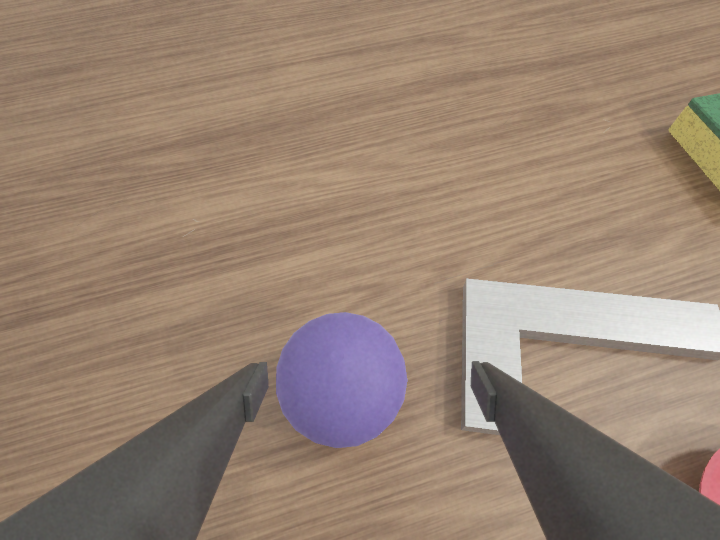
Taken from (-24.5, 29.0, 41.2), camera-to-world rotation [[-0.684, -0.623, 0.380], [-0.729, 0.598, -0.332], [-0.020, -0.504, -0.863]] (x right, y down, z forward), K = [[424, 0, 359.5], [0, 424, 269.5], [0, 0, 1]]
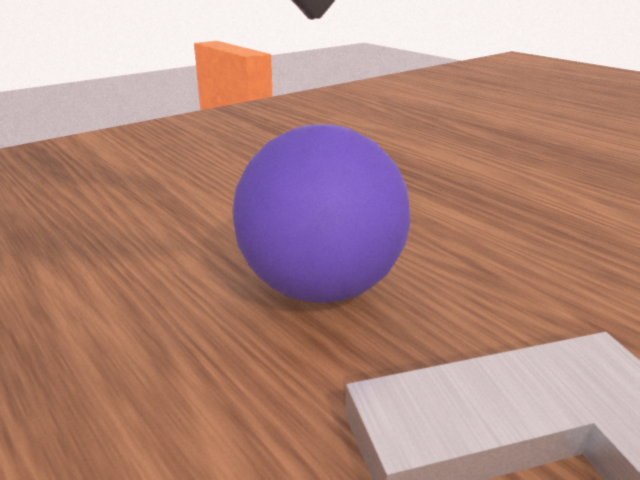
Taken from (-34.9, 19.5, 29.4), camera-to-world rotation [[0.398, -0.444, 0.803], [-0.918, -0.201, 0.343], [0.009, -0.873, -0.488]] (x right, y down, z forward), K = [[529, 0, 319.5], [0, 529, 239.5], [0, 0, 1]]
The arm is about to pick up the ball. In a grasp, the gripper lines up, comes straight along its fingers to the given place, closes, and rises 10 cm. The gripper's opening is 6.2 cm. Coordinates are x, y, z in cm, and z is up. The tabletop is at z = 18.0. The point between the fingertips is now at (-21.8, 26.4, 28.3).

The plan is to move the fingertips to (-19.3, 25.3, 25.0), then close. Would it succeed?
No

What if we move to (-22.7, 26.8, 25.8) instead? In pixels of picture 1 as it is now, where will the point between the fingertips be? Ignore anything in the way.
(379, 421)

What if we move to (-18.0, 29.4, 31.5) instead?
(179, 310)

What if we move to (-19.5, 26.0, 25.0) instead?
(337, 351)

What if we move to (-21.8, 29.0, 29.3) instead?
(299, 428)

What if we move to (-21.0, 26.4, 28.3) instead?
(354, 356)

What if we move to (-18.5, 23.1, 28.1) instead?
(372, 251)

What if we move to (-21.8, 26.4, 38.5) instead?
(366, 75)
